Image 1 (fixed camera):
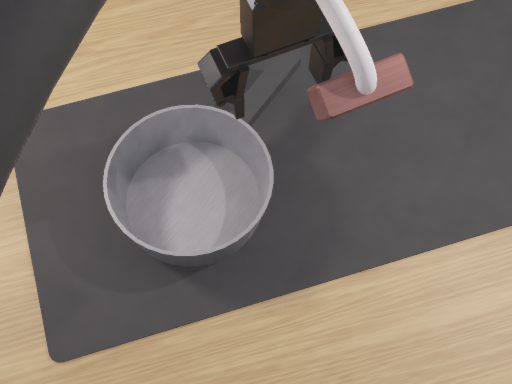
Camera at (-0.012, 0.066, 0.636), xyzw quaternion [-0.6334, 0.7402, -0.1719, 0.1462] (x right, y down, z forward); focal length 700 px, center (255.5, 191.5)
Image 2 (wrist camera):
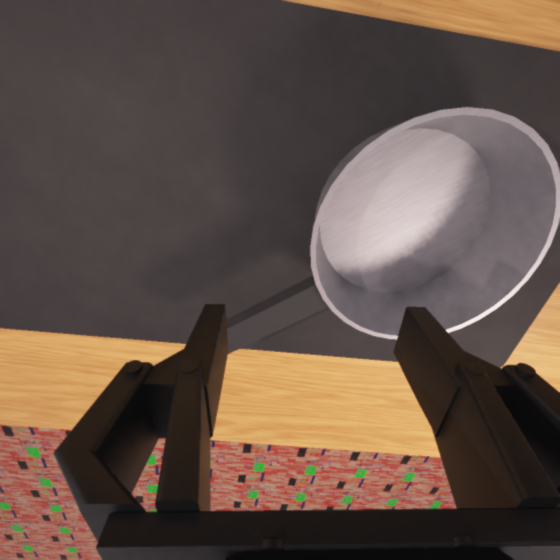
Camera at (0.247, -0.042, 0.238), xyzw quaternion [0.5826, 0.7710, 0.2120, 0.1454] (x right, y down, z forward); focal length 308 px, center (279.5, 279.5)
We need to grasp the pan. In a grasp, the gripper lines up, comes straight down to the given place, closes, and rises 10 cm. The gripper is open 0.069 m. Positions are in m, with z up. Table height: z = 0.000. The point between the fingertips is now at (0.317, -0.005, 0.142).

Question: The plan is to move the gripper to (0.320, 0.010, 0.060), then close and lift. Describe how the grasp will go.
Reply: The fingers miss it, and close on air.

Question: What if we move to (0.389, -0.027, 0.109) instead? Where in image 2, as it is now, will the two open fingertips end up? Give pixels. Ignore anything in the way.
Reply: (172, 379) and (290, 379)

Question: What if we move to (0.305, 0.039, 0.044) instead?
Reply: (313, 235) and (413, 238)

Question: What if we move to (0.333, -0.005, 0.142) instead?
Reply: (219, 357) and (382, 359)

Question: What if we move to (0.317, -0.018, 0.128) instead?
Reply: (200, 302) and (360, 304)

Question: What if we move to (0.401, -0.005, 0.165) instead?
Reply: (184, 501) and (333, 500)

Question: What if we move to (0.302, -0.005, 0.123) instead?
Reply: (239, 273) and (400, 276)

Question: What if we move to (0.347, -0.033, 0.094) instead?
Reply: (178, 304) and (300, 306)

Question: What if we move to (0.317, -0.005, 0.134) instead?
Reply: (229, 317) and (393, 319)
